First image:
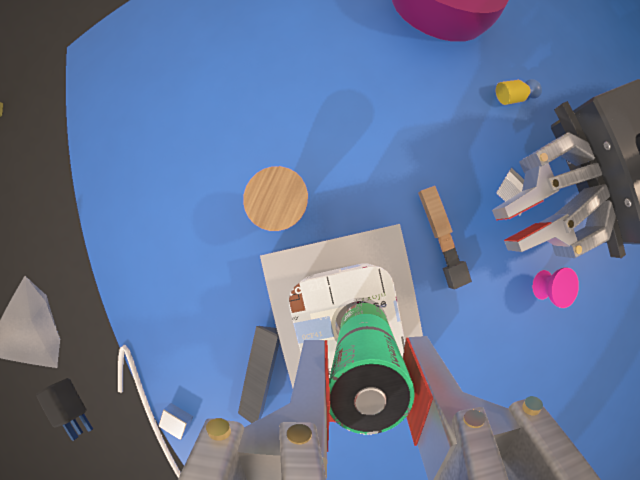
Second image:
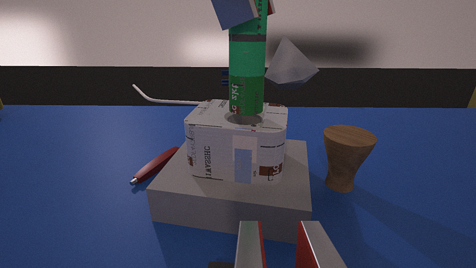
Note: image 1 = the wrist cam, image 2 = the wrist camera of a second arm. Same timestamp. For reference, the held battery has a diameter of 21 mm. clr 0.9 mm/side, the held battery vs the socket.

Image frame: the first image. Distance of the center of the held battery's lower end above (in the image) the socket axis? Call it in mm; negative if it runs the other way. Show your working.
Tip at (364, 325), socket at (359, 325)
Gap along the axis ≈ 4.8 mm
Pushed straight in, it lands at (363, 323)
Its miss has a component of 2.5 px up in the image
Scale that way ≈ 2.07 px/mm
Offset = 2.5 / 2.07 = 1.2 mm
Answer: 1.2
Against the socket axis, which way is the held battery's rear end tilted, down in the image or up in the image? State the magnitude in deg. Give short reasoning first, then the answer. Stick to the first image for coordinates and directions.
Tip at (364, 325)
50 mm back along its center line: (367, 368)
If it were straight, that would be at (379, 363)
The difference has a component of 4.1 px down in the image
At about 3.11 px/mm, that's 4.1 / 3.11 = 1.3 mm
Its rear end leans asin(1.3 / 50) = 1° that way, so its tip points up in the image
Answer: Down, 1°
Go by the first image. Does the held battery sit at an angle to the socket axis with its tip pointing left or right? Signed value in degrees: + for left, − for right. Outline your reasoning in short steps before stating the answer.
Tip at (364, 325)
50 mm back along its center line: (367, 368)
If it were straight, that would be at (379, 363)
The difference has a component of 11.3 px left
At about 3.38 px/mm, that's 11.3 / 3.38 = 3.3 mm
Its rear end leans asin(3.3 / 50) = 4° that way, so its tip points right
Answer: -4
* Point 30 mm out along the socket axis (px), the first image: (365, 343)
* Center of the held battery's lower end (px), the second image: (245, 110)
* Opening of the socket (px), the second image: (245, 116)
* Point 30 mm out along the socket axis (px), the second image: (246, 68)
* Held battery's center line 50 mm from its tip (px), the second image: (247, 22)
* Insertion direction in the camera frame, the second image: [0.00, 0.90, 0.44]
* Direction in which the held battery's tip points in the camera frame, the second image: [-0.01, 0.93, 0.37]
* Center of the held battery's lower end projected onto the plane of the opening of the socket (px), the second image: (245, 117)
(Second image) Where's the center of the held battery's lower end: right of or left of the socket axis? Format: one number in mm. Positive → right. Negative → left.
0.4
